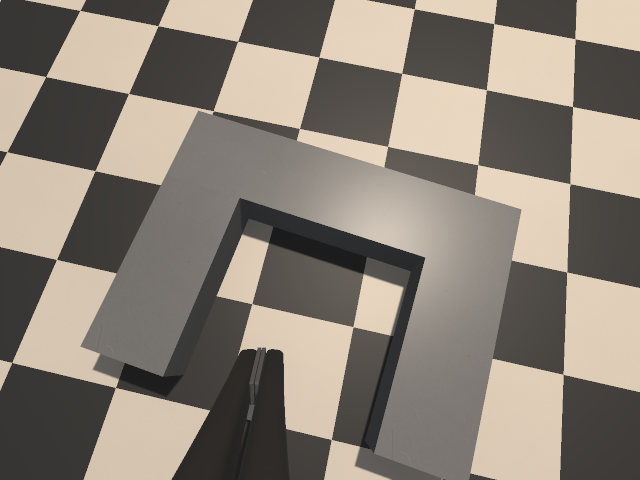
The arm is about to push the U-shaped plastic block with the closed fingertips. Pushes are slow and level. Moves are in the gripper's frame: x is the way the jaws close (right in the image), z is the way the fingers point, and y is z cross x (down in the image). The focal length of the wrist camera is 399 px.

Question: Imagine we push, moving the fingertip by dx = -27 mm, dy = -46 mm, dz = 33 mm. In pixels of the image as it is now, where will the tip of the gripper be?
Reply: [198, 200]

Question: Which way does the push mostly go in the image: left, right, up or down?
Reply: up

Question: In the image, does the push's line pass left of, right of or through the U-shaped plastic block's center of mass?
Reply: Left of it

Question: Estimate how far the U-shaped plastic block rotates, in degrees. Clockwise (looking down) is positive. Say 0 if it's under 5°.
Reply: 24

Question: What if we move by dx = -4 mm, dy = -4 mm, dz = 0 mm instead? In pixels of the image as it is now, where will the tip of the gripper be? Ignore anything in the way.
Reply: [251, 346]

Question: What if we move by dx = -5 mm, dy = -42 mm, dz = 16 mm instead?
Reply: [249, 223]
